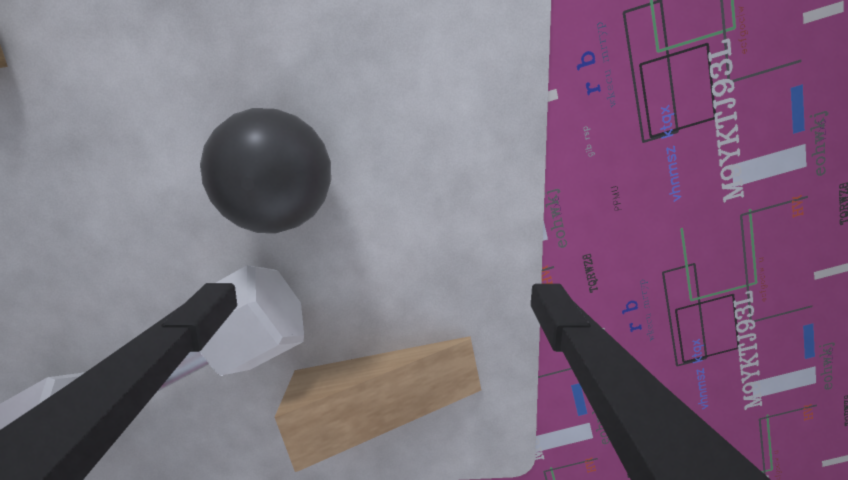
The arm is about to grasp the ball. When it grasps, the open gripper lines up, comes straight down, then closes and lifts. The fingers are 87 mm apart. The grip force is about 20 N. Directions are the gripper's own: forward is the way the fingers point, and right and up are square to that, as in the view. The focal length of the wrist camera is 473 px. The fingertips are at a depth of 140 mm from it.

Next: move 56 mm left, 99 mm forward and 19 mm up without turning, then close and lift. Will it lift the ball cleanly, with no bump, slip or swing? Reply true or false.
true
